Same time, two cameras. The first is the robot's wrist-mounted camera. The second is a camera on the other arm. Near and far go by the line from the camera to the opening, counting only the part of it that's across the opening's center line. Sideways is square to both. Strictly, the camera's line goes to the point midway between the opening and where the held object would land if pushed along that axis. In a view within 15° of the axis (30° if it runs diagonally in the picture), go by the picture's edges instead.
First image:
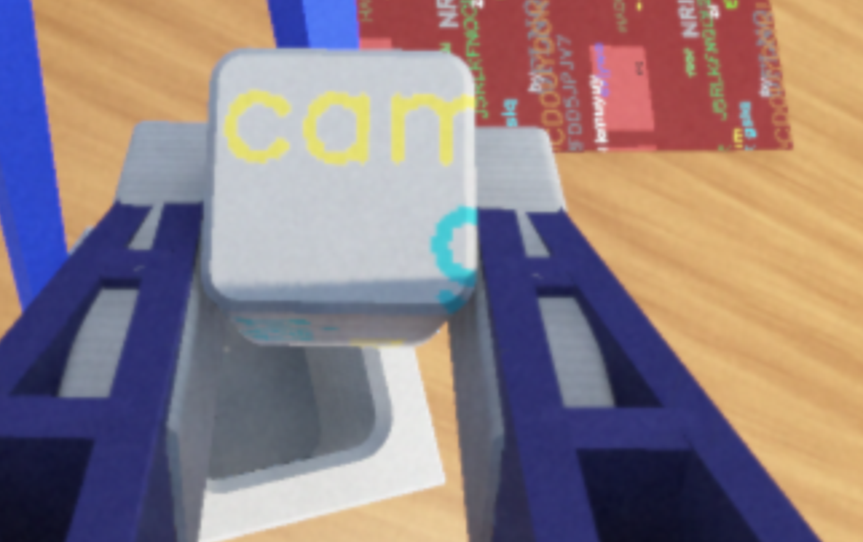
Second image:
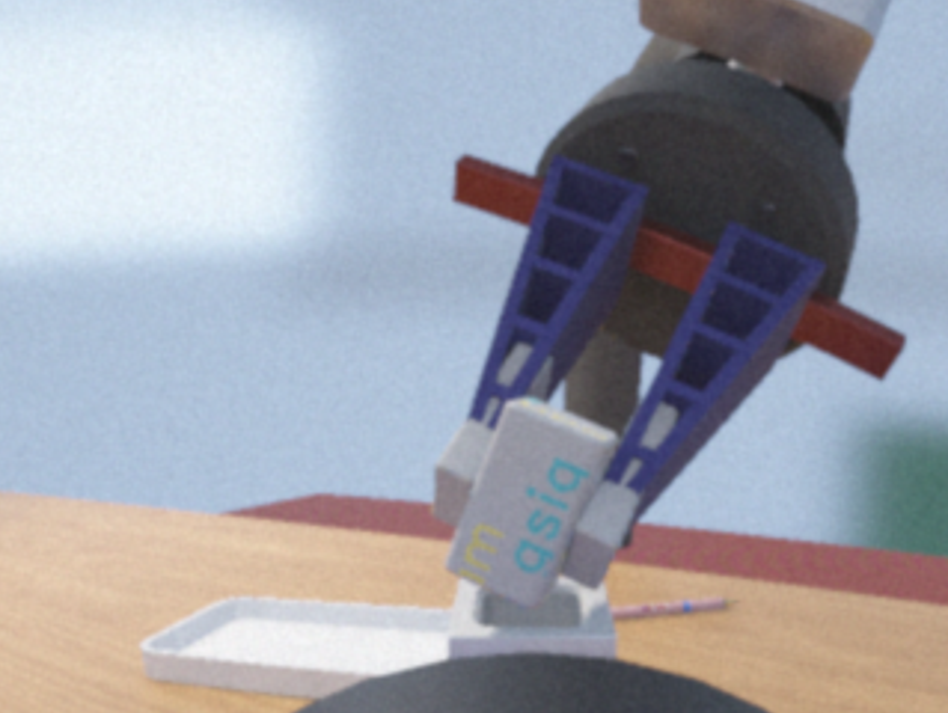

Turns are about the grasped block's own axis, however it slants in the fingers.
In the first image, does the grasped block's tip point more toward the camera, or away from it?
Away

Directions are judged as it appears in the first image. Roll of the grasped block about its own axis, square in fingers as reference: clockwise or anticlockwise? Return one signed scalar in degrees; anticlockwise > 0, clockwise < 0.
0.0
